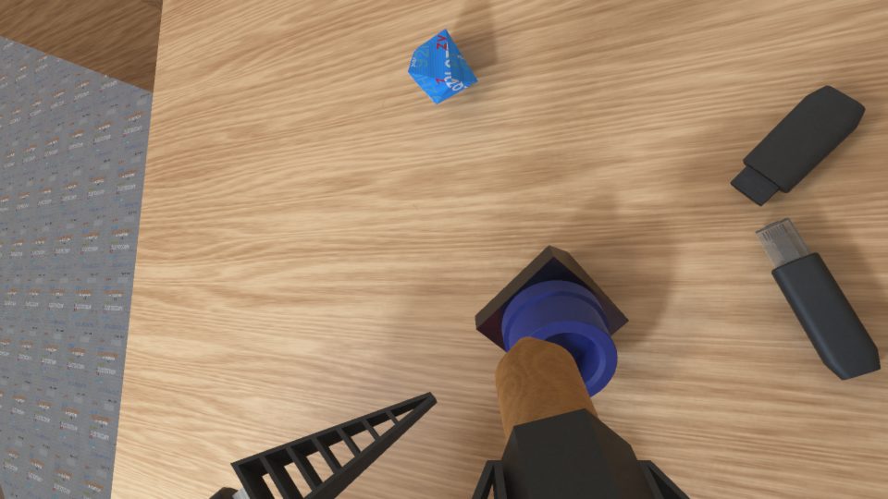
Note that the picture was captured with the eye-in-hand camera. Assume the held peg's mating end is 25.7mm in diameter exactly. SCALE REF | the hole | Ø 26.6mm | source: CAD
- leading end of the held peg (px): (527, 346)
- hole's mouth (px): (565, 364)
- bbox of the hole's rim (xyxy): [531, 335, 601, 392]
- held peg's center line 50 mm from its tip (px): (561, 462)
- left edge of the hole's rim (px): (531, 373)
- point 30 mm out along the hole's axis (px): (585, 420)
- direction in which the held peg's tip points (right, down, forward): [-0.03, -0.42, 0.91]
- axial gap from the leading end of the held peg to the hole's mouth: 14.7 mm
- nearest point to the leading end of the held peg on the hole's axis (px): (574, 390)
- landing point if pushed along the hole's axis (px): (521, 323)
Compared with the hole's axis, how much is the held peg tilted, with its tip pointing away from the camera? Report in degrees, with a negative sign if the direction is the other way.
-1
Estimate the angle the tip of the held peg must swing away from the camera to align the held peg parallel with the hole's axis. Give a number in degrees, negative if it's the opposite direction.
+1
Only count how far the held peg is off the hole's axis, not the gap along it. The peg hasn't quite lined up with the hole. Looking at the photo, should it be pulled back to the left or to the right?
It should be pulled back to the right.
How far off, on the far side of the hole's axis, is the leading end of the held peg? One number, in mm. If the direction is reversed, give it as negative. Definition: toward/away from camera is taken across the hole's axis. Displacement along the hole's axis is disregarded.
-23.0
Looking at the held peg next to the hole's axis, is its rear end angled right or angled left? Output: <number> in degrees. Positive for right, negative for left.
+2
